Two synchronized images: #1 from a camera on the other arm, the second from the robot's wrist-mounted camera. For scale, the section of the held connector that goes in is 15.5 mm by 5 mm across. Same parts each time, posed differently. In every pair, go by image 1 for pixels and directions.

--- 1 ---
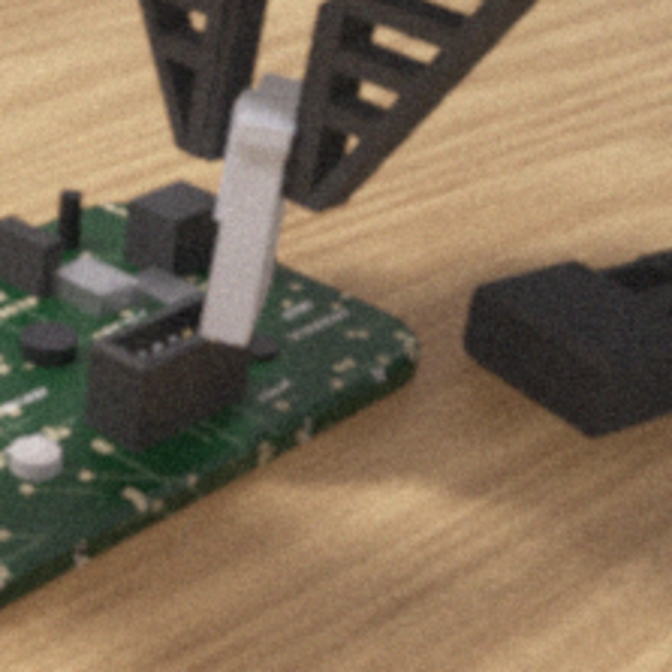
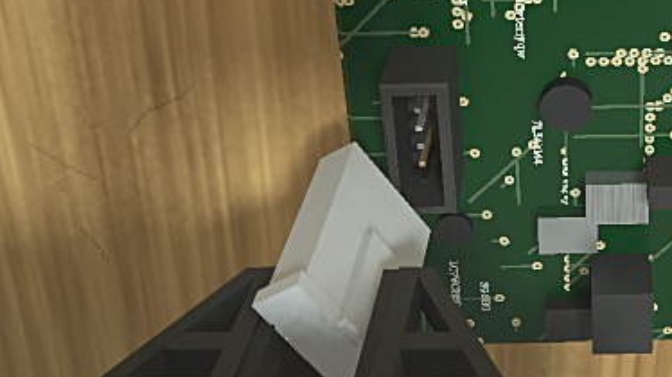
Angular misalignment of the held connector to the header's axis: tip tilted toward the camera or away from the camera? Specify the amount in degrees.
Toward, 3 degrees
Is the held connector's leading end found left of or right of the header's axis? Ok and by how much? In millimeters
Right, 7 mm
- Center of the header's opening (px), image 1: (174, 327)

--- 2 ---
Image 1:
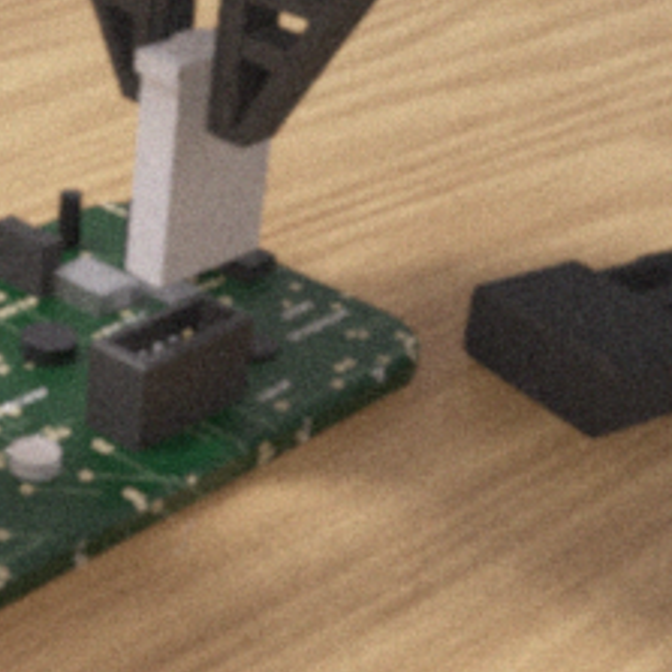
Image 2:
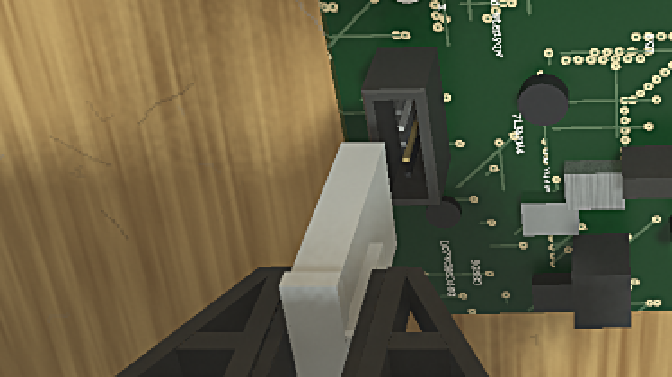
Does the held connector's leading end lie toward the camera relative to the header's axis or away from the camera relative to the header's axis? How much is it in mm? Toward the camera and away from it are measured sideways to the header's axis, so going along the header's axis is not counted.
Toward, 2 mm
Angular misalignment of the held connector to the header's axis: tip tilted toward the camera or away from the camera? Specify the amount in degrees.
0 degrees
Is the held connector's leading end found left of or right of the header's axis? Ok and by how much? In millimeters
Right, 1 mm
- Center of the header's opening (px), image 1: (174, 327)

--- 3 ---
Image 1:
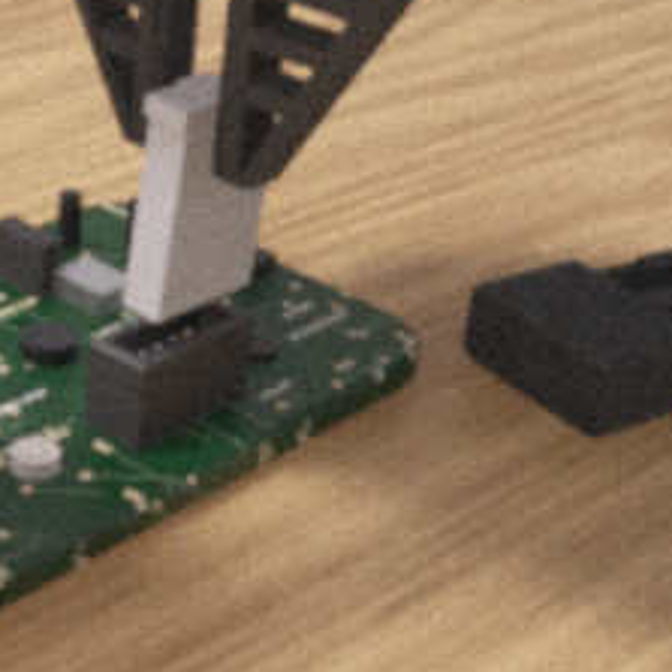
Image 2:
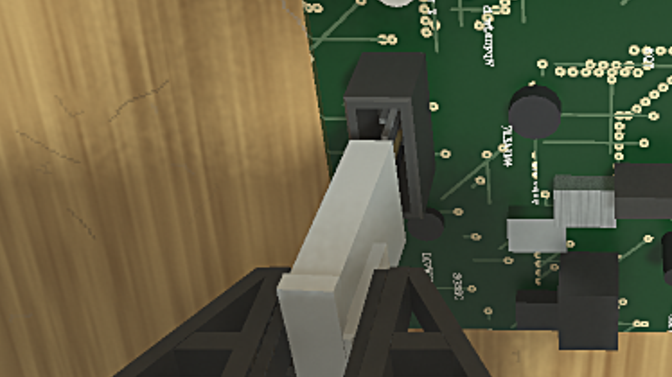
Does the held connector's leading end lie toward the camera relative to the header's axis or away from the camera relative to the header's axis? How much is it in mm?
Away, 1 mm
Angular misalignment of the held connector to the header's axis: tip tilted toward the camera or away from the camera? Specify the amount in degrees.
0 degrees
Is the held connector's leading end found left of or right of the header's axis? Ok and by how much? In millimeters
Right, 1 mm
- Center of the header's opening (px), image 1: (174, 327)
